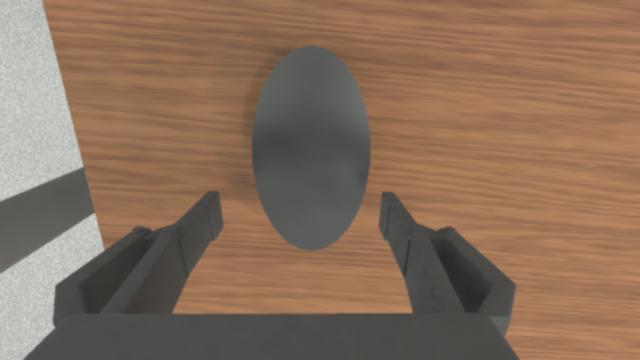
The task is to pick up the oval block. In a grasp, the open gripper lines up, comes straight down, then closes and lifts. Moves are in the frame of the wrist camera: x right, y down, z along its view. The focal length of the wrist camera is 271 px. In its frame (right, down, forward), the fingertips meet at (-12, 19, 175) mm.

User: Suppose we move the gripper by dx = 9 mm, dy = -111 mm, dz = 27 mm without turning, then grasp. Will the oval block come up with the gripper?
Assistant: No

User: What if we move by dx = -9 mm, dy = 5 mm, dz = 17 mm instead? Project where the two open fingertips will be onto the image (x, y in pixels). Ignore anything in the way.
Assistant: (218, 213) and (362, 213)

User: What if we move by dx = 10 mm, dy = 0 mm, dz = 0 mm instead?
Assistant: (237, 209) and (395, 209)
